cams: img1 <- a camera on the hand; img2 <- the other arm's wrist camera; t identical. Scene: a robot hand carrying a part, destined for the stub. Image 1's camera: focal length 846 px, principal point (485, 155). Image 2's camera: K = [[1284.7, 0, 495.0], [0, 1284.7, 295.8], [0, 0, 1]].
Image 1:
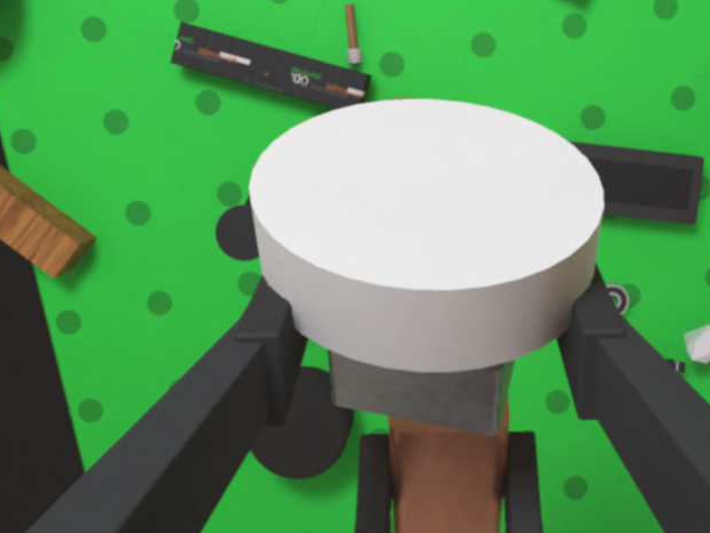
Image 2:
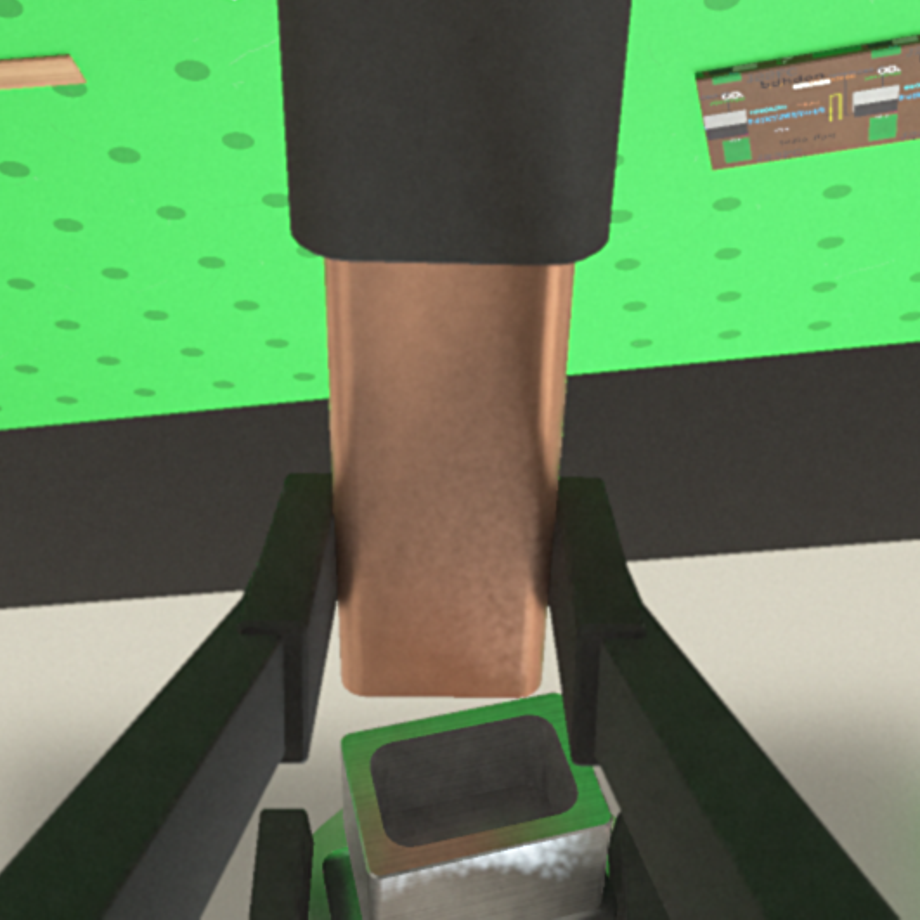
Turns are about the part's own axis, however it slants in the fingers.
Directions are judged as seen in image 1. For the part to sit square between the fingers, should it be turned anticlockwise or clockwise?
anticlockwise
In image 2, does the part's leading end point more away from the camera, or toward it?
toward
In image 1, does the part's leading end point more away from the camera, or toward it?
away
